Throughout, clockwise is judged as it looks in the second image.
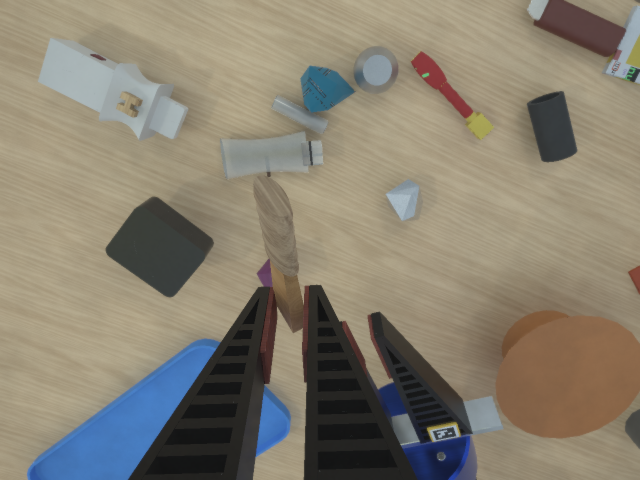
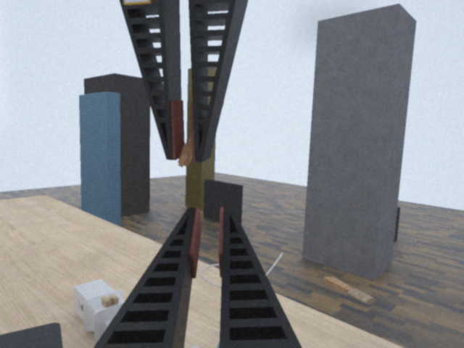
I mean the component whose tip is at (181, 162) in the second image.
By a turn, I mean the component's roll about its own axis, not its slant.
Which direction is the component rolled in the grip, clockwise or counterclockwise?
clockwise
